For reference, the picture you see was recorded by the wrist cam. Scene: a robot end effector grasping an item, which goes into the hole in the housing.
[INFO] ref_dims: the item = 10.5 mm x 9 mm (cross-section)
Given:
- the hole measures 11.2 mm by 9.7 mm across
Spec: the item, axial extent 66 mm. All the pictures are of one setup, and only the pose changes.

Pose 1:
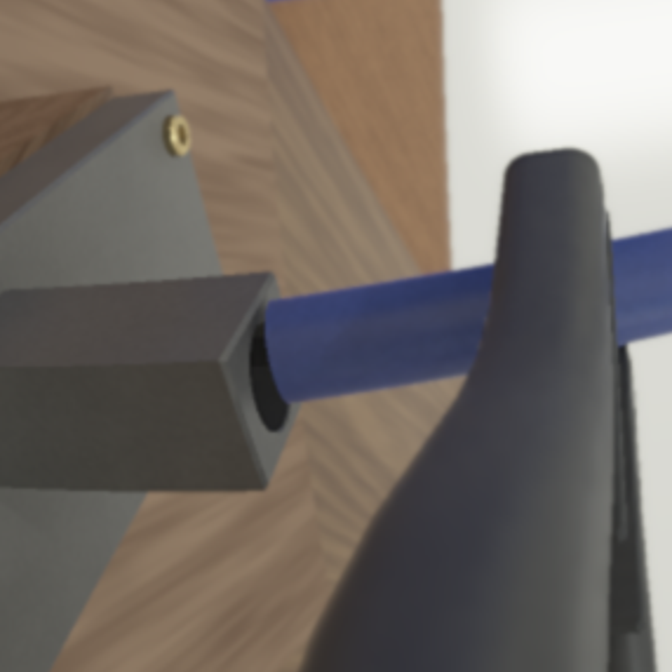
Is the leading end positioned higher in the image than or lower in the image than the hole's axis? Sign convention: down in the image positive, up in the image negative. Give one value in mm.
-2.1
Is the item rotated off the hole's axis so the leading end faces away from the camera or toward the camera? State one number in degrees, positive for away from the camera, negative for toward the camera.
-6
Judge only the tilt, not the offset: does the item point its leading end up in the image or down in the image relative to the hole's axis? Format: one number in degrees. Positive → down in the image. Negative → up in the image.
+4
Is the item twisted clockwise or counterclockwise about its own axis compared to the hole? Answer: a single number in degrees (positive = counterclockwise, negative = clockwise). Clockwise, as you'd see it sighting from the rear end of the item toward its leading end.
+11
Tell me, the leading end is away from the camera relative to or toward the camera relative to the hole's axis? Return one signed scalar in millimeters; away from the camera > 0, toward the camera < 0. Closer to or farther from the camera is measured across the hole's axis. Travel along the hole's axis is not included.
-1.4
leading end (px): (281, 351)
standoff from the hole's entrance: 1.6 mm

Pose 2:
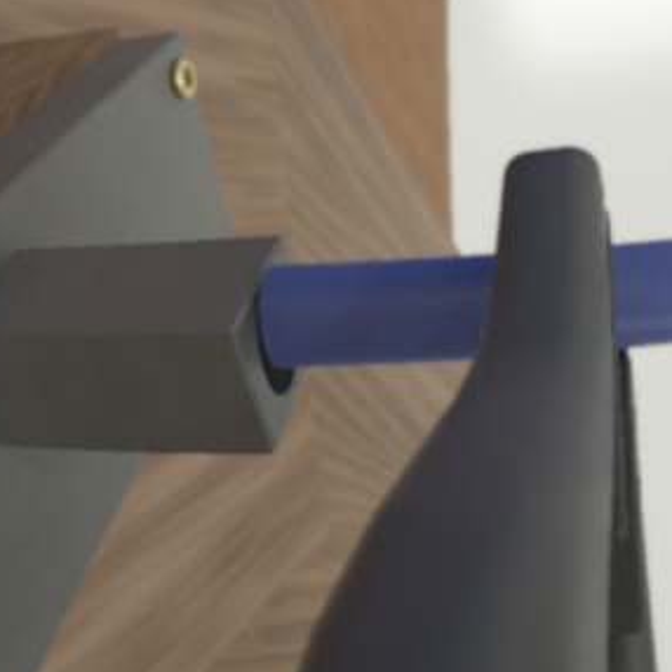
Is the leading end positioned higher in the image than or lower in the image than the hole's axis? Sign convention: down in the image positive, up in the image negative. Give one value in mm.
-2.2
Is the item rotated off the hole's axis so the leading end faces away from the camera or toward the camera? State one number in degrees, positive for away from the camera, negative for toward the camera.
-4
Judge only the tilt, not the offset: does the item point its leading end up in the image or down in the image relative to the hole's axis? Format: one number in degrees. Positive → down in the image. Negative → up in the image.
-1
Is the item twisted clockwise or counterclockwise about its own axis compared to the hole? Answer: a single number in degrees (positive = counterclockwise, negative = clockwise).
0
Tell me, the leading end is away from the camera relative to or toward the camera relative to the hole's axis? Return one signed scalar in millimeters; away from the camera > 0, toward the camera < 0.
-2.3
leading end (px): (275, 316)
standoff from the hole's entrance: 0.7 mm

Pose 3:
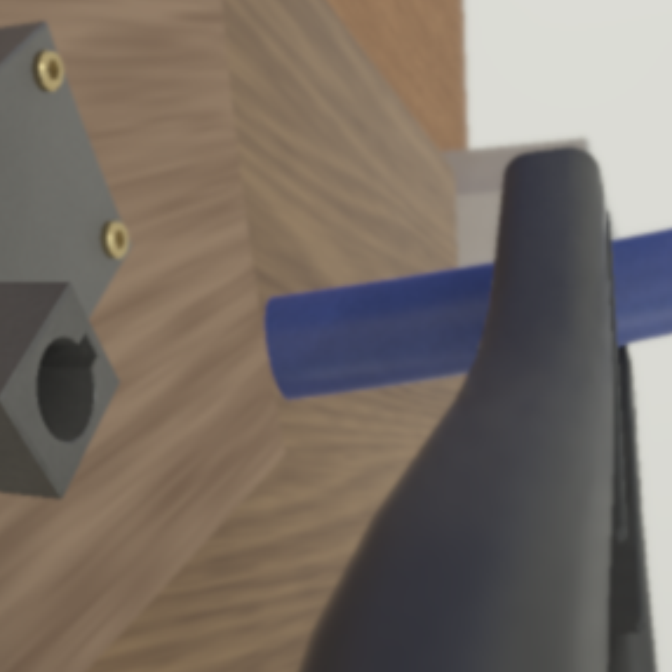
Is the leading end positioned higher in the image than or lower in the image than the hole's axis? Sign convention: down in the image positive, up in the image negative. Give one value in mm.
-3.8
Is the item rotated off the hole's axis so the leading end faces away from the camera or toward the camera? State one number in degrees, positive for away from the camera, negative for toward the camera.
-7
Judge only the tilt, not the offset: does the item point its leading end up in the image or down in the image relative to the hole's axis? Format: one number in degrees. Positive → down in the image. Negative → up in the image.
+6
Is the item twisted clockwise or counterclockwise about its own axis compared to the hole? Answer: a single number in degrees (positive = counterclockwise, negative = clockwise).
-15
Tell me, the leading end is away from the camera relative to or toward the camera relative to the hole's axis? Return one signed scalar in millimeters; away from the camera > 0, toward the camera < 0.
+1.0
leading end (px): (281, 348)
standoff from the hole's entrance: 21.4 mm

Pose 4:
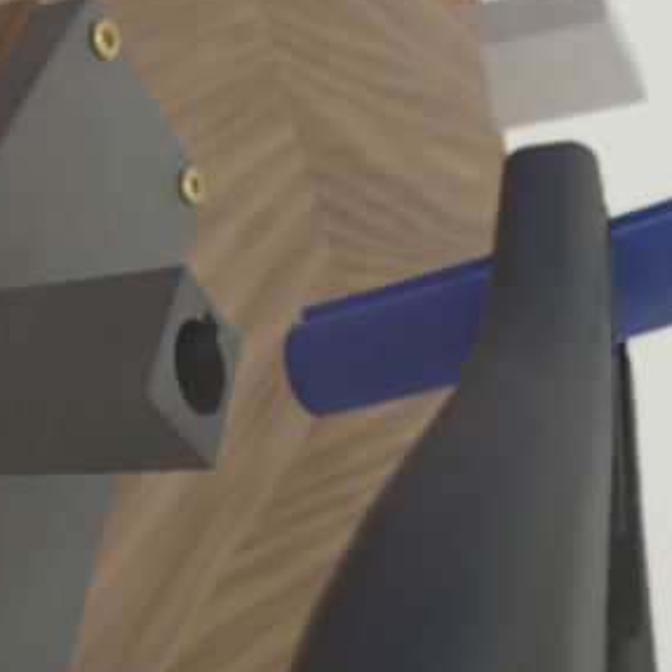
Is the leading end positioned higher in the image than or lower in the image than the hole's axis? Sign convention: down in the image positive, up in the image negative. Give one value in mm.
+1.5
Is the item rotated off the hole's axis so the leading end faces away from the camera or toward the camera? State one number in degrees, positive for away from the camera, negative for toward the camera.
+6
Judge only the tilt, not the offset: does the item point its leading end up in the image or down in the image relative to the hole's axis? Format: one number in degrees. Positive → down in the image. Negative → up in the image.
+6
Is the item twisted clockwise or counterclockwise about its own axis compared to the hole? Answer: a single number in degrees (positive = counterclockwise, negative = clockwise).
+16
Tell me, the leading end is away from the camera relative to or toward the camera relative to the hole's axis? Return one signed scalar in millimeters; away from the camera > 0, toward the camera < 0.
-1.3
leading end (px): (310, 370)
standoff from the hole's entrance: 12.3 mm

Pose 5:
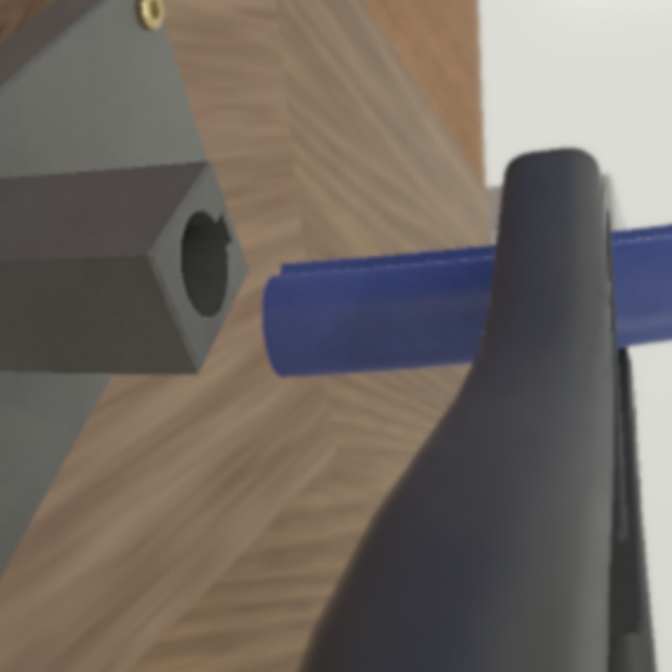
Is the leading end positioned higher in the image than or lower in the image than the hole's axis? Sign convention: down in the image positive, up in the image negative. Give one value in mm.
+5.9
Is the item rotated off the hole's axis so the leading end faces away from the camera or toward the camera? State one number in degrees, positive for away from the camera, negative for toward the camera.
-5
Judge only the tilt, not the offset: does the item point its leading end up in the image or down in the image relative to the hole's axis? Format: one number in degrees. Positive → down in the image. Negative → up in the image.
+1
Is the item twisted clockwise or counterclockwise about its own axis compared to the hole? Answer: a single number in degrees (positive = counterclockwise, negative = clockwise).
+19
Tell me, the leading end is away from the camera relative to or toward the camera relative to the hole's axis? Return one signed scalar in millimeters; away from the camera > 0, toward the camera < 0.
-1.9
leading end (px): (278, 326)
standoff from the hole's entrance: 7.6 mm

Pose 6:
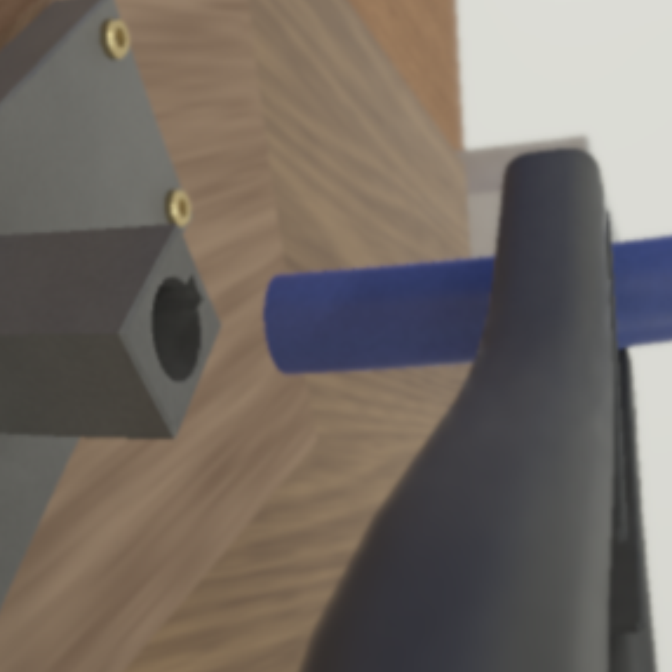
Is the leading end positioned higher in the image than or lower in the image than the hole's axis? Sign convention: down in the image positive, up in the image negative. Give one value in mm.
0.0
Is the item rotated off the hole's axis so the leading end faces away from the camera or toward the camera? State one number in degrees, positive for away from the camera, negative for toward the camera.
0
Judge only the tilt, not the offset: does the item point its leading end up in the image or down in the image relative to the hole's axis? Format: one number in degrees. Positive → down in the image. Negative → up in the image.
0
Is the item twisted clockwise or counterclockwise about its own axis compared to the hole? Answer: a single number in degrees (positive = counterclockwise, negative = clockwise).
0
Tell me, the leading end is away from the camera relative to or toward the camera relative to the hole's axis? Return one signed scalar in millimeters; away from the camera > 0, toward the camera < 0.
0.0
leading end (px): (283, 324)
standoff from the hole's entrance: 10.7 mm
